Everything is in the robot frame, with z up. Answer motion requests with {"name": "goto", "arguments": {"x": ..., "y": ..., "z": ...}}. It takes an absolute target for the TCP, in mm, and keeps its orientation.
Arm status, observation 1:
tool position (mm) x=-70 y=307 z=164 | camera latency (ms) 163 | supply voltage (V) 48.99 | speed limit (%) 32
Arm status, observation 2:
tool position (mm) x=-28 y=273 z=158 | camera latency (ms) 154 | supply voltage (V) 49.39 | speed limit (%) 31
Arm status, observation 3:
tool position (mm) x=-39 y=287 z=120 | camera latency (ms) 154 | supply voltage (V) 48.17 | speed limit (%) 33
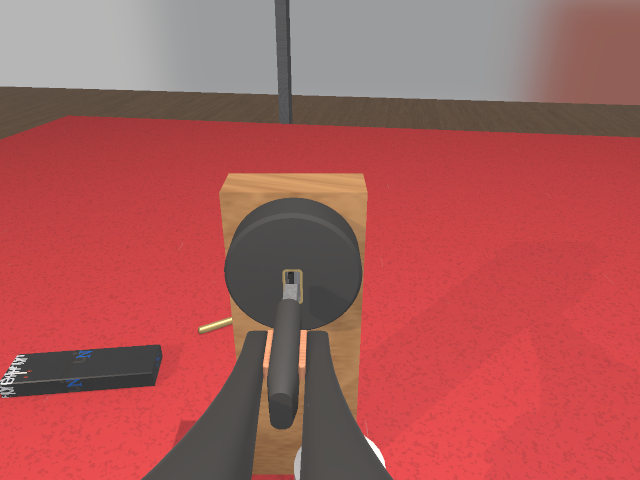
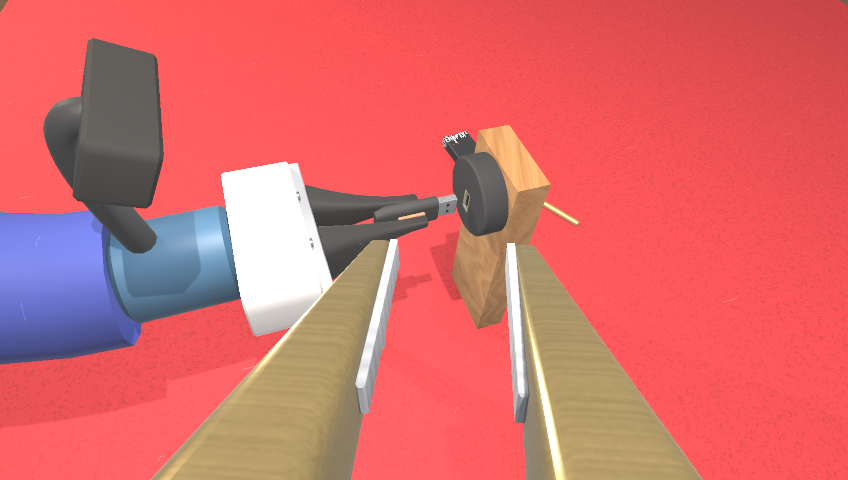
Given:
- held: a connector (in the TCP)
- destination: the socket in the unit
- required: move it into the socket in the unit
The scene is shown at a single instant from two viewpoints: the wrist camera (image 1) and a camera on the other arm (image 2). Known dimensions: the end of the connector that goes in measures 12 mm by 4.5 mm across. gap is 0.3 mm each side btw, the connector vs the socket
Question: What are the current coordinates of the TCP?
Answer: x=-39 y=287 z=120
